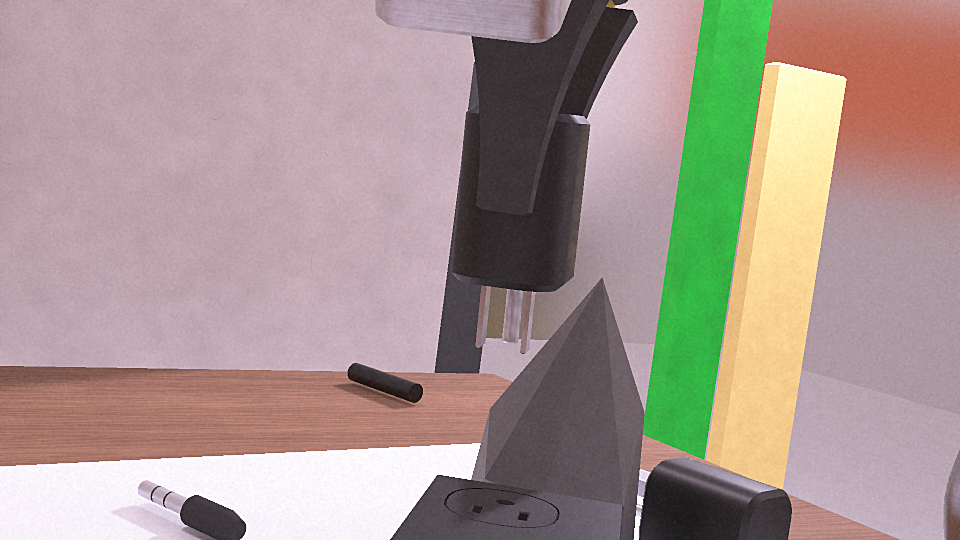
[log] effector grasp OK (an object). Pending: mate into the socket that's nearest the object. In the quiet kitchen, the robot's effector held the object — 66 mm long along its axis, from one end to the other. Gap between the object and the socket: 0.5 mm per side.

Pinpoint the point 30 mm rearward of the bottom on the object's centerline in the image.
[516, 241]
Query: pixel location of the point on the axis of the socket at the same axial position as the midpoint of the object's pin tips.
[522, 354]
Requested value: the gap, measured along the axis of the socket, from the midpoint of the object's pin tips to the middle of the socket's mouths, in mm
42.8 mm
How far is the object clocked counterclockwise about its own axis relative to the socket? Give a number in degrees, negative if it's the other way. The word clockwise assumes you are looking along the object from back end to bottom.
-4
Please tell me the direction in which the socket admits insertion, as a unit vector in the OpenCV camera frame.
[-0.13, 0.99, 0.09]
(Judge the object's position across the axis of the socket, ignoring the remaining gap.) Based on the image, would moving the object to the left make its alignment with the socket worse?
Yes
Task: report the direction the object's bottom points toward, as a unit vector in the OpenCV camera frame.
[-0.10, 0.99, 0.13]
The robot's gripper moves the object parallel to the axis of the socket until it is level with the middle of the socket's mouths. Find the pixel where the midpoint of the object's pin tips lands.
[486, 492]
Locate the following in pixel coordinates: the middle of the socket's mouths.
[502, 507]
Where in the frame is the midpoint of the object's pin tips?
[506, 345]
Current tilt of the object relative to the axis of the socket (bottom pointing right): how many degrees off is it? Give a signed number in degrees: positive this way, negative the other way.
2
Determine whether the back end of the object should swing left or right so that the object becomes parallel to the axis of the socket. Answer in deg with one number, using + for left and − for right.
-2
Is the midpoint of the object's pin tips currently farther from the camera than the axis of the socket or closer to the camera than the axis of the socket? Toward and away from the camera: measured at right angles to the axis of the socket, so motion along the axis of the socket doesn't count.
farther
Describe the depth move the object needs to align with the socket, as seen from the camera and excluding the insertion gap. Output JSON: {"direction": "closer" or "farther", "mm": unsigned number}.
{"direction": "closer", "mm": 12.4}
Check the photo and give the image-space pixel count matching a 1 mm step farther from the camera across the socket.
1.0
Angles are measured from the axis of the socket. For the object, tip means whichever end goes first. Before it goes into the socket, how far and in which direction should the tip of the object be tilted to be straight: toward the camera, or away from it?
3° toward the camera
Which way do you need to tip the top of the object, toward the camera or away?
away
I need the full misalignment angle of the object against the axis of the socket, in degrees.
3 degrees
